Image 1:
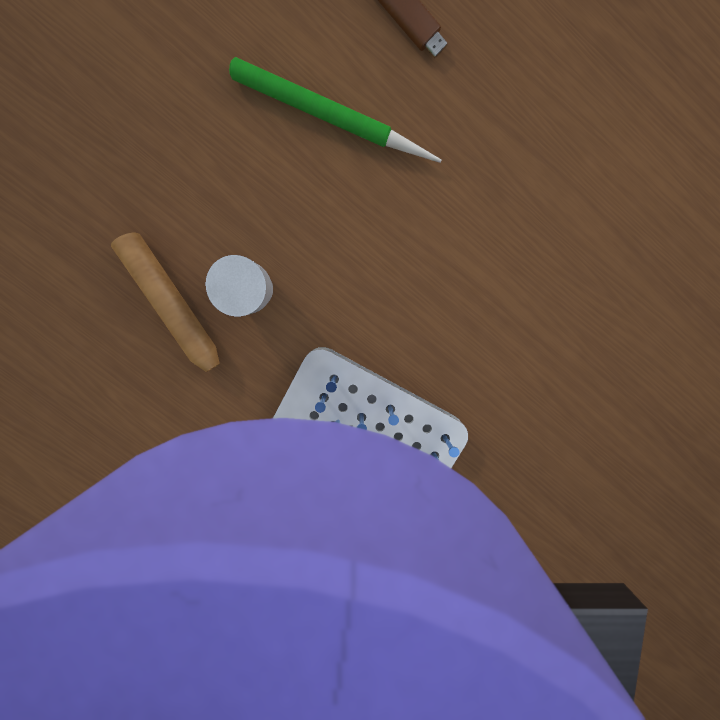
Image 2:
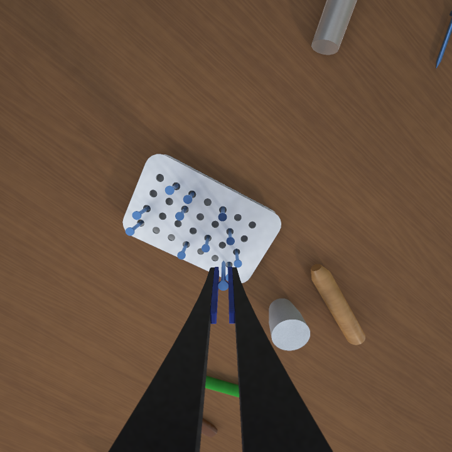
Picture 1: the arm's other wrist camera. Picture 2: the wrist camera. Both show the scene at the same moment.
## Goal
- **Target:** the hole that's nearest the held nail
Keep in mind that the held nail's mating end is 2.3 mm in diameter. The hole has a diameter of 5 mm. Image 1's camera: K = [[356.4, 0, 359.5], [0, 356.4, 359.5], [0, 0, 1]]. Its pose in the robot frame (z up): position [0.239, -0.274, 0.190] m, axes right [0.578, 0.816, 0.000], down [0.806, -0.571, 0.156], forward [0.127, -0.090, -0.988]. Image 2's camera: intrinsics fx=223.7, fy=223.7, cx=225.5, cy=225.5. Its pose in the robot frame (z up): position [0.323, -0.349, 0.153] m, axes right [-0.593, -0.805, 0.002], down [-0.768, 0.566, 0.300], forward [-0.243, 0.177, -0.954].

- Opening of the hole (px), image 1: x=342, y=407
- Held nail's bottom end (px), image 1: x=338, y=419
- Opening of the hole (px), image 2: x=222, y=245
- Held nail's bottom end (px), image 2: x=223, y=260
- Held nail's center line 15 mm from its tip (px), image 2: x=223, y=273
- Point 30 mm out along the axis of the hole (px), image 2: x=221, y=265
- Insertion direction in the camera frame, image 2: [0.00, -0.30, 0.95]
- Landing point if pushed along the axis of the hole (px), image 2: x=223, y=246
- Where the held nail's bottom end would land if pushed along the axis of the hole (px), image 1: x=340, y=406

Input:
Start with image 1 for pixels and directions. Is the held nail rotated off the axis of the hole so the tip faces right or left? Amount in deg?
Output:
Can't tell exactly from this view: somewhere between 20 degrees left and 16 degrees right. A closer look or another angle would help.

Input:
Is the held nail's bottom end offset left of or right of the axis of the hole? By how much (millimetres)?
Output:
1 mm left

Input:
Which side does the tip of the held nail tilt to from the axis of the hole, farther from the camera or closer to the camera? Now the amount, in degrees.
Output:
Unclear from this view: somewhere between 26 degrees closer and 12 degrees farther. I'd look again from closer, or from another side.

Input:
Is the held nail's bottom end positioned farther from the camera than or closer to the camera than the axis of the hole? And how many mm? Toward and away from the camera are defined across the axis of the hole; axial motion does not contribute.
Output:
1 mm closer
